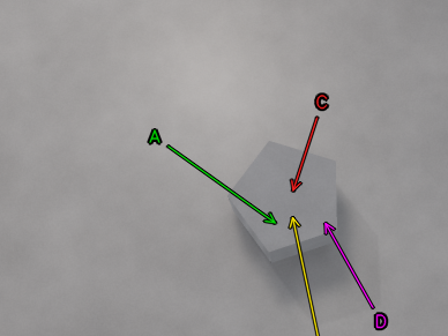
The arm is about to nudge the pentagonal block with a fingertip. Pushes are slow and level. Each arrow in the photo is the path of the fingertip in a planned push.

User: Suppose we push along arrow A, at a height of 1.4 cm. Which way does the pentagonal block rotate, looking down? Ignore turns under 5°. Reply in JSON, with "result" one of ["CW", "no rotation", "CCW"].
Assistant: {"result": "CCW"}
